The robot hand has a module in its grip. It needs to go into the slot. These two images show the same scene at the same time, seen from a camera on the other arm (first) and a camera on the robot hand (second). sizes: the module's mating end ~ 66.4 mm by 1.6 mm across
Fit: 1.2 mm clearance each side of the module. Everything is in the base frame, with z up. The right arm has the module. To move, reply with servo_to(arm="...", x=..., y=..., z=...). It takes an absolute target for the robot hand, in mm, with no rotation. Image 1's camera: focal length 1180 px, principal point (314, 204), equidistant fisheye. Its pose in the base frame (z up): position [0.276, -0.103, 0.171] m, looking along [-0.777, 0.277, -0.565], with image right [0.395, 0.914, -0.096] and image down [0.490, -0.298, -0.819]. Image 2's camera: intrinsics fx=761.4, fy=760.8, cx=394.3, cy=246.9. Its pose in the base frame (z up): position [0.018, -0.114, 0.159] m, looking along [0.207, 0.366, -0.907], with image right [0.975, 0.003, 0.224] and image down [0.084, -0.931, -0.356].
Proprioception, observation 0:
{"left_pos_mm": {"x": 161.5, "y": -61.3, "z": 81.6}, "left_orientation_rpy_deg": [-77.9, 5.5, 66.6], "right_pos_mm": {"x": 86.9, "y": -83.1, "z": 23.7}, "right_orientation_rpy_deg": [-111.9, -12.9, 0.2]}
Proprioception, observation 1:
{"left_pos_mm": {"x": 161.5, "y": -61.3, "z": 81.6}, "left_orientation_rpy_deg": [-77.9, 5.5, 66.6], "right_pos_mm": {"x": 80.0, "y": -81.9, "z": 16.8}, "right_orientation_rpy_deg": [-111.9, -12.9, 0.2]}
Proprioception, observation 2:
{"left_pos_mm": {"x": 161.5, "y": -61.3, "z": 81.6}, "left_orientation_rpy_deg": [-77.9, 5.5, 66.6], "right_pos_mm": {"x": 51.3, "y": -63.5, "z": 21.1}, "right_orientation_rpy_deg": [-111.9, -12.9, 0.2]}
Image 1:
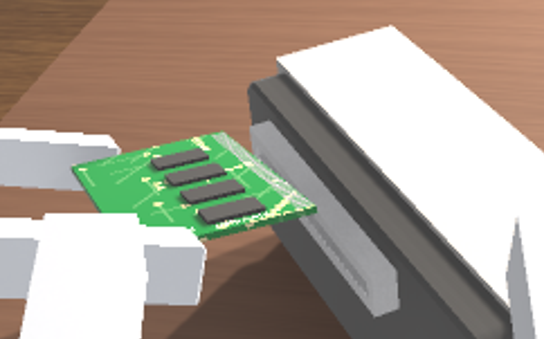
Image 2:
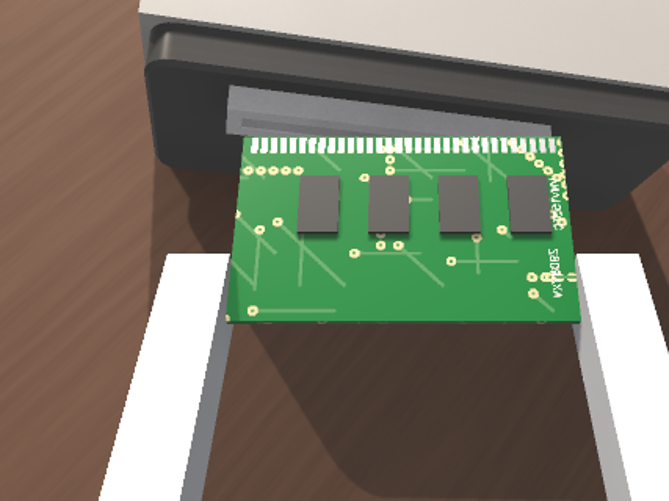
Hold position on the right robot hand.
servo_to(arm="right", x=51.3, y=-63.5, z=21.1)
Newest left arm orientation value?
[-77.9, 5.5, 66.6]
